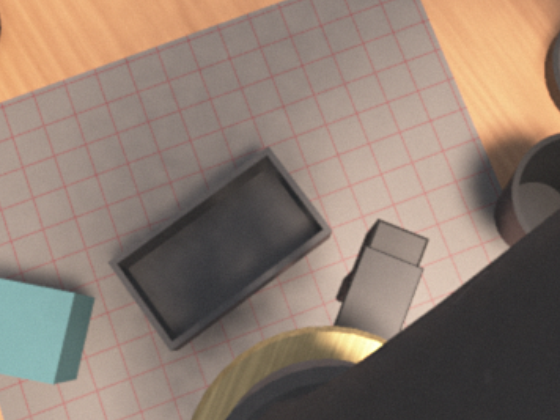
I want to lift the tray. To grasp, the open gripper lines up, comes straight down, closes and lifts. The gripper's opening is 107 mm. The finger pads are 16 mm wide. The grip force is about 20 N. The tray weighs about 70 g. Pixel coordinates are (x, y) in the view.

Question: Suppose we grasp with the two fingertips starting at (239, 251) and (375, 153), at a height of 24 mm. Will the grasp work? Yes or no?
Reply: Yes
